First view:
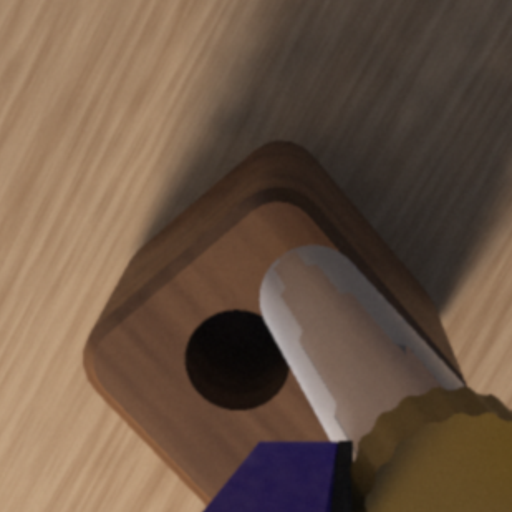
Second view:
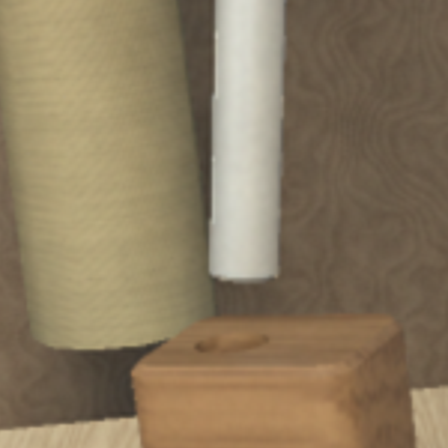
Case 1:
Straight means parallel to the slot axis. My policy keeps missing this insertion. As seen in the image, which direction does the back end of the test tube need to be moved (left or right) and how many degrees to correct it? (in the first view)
Left, 9 degrees

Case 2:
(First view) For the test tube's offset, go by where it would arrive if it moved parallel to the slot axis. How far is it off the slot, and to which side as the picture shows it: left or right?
11 mm to the right

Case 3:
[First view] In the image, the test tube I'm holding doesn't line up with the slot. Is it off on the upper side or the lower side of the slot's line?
upper

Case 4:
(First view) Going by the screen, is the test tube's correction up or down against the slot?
The correction is down on the screen.
